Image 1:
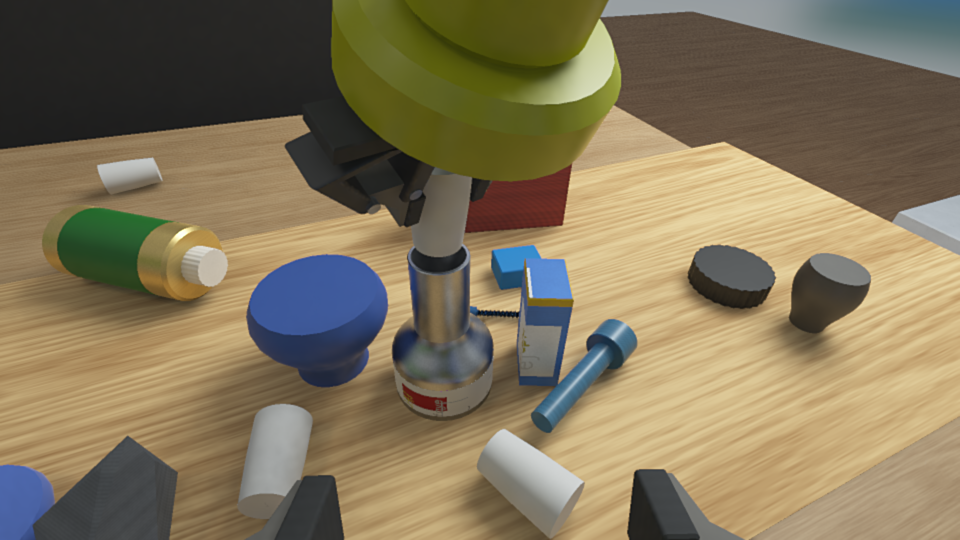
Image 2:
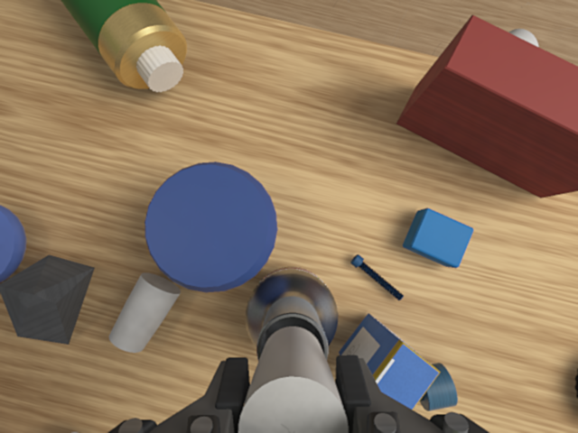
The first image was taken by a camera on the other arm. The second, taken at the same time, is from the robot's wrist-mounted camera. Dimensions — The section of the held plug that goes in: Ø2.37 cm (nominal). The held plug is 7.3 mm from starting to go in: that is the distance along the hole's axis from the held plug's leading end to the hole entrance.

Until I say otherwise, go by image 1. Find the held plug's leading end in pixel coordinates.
[437, 240]

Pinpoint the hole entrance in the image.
[438, 254]

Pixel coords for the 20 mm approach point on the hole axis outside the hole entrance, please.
[436, 214]

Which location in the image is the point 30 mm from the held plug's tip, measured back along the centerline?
[439, 178]

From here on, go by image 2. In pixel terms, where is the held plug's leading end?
[292, 355]

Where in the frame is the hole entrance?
[292, 349]

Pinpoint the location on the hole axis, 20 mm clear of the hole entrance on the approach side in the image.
[292, 370]

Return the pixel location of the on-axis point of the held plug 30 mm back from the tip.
[293, 407]

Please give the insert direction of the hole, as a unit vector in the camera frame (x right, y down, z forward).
[0.00, 0.09, 1.00]

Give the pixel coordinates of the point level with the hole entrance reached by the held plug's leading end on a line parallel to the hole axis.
[292, 349]

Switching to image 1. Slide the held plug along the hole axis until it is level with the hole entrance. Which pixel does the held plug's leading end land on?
[438, 254]

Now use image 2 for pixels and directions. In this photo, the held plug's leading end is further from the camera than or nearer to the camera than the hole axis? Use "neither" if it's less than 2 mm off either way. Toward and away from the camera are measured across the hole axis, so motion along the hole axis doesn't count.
neither

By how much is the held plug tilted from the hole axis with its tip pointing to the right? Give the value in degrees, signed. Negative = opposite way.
0

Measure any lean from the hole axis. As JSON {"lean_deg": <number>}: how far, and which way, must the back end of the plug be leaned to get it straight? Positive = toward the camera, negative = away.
{"lean_deg": 6}

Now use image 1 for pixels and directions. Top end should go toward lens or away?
away

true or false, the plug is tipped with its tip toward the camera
false
